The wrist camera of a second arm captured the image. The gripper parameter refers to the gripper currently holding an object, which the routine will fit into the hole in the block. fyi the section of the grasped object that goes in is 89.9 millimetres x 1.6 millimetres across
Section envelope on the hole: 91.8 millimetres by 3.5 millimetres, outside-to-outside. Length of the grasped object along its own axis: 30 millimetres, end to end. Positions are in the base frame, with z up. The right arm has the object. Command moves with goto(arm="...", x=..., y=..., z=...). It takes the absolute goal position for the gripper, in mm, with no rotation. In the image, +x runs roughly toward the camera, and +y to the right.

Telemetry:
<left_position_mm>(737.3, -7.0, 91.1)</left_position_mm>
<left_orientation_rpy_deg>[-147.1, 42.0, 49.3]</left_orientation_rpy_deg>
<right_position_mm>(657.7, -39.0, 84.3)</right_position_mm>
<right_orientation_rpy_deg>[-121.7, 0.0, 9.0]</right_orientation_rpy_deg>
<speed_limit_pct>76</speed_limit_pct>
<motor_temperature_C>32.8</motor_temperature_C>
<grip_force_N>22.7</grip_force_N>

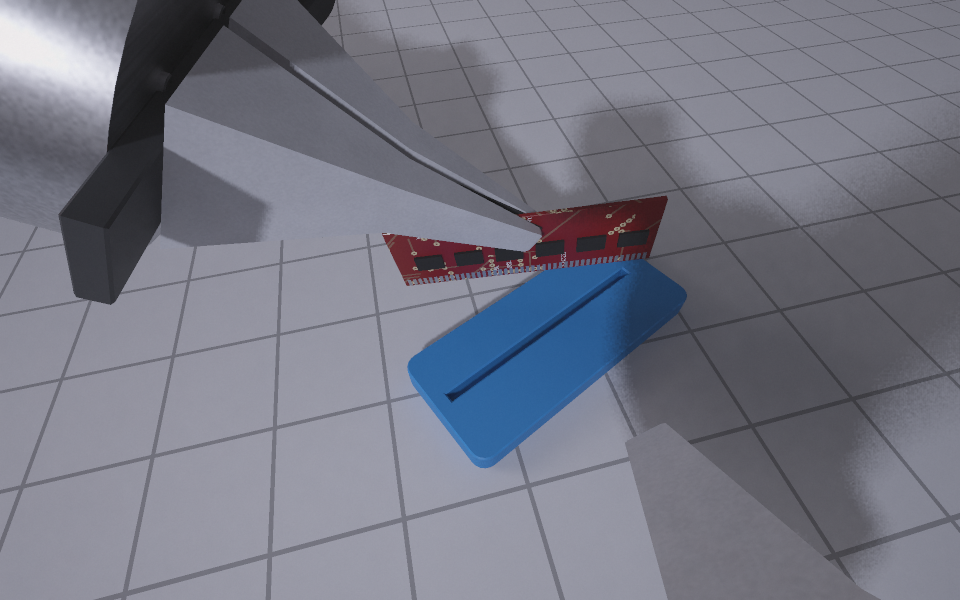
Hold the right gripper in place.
goto(arm="right", x=657.7, y=-39.0, z=84.3)
